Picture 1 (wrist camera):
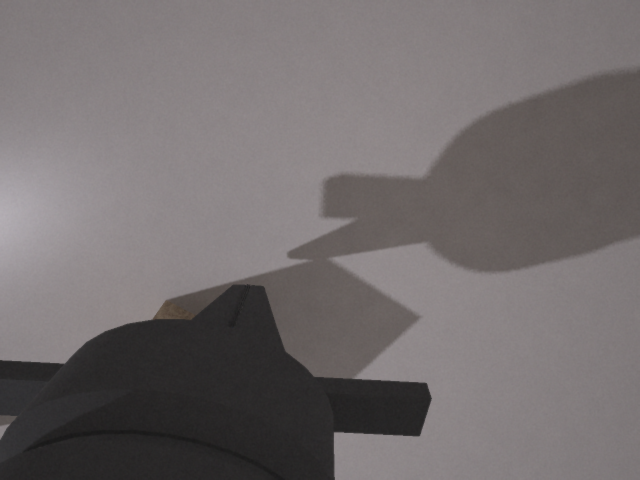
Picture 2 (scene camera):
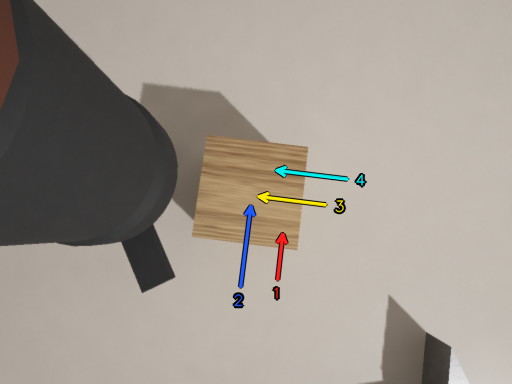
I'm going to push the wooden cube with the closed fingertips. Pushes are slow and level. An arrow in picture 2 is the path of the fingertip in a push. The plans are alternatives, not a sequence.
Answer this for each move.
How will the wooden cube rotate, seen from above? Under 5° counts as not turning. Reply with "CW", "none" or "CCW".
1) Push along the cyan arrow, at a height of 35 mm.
CCW
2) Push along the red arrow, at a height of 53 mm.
CCW
